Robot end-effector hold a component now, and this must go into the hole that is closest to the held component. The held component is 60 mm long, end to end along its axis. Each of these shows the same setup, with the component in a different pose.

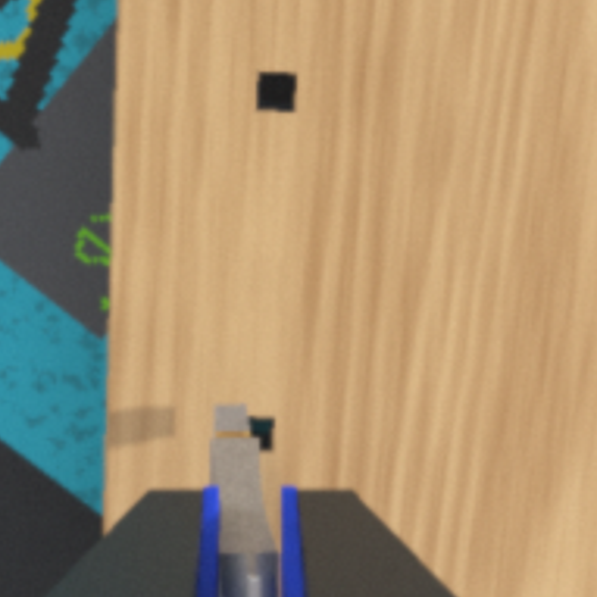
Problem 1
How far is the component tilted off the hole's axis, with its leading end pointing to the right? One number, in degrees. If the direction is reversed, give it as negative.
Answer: -3
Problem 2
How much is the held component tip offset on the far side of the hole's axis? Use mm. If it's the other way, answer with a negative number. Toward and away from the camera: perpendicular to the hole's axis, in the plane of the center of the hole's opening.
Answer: -3.6
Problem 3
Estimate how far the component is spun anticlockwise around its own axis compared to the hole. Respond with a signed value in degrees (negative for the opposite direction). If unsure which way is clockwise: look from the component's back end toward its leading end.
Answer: +3
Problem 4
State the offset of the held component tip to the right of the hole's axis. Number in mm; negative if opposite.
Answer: -3.2
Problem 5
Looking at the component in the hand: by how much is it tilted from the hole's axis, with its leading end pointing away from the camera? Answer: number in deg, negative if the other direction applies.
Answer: 0
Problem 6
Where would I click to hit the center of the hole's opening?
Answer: [255, 433]
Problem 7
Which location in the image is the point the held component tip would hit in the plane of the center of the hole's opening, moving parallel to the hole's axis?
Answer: [230, 406]

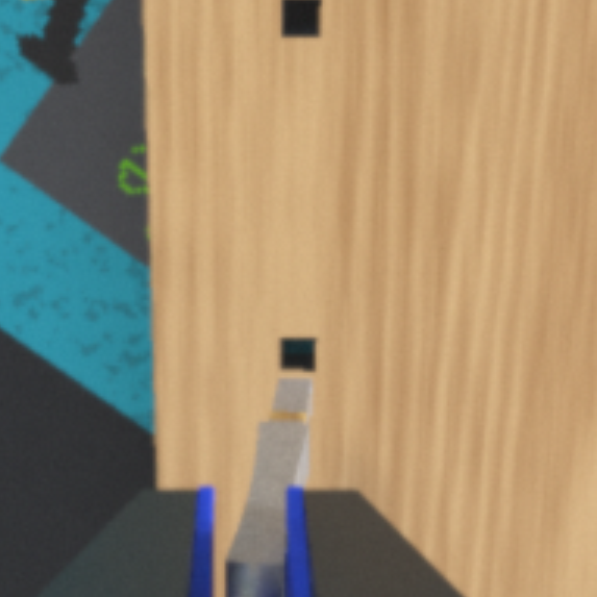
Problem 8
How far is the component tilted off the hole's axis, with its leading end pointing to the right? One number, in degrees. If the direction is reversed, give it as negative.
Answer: +3
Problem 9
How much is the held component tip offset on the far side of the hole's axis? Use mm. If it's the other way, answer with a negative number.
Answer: +0.1
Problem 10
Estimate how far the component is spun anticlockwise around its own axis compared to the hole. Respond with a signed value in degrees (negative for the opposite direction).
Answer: 0
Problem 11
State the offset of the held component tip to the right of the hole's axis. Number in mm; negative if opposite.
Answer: 0.0
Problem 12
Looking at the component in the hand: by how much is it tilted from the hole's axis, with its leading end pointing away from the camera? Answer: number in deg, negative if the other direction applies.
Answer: -3
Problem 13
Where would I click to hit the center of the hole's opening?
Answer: [298, 354]
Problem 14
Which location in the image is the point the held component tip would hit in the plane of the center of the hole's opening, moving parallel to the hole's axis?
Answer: [298, 355]
